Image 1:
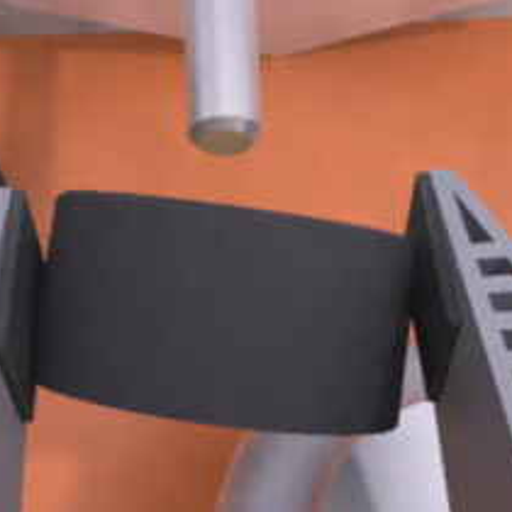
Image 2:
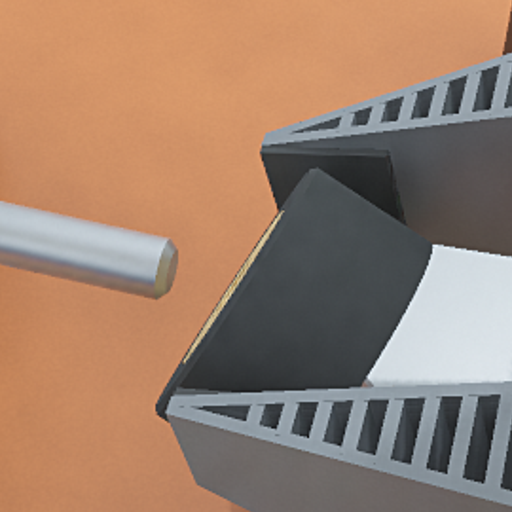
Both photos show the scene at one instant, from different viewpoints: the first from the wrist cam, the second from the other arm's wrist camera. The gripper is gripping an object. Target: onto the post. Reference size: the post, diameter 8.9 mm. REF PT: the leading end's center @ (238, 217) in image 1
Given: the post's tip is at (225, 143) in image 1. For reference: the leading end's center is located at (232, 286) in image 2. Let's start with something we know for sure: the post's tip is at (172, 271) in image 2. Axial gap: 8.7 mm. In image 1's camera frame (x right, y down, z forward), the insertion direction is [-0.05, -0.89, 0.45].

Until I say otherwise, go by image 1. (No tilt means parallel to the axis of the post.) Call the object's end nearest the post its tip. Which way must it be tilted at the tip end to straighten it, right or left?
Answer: left

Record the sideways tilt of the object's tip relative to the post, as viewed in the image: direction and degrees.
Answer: Right, 11°
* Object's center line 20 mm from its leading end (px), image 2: (350, 363)

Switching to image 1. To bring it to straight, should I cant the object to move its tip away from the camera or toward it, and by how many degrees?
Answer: Tip away from the camera, 21°
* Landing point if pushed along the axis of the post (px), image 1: (235, 151)
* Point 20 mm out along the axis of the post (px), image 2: (309, 301)
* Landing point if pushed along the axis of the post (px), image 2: (174, 273)
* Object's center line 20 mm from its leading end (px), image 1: (214, 393)
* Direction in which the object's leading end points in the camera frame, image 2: [-0.84, -0.55, -0.01]

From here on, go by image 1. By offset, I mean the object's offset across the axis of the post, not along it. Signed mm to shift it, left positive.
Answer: 1 mm

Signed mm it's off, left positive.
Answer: -1 mm
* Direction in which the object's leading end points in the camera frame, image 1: [0.14, -0.99, 0.11]

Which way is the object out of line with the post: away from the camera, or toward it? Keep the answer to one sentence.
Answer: It is out of line away from the camera.

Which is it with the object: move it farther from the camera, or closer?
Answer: Move it closer to the camera, 2 mm.
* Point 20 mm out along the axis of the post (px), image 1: (232, 306)
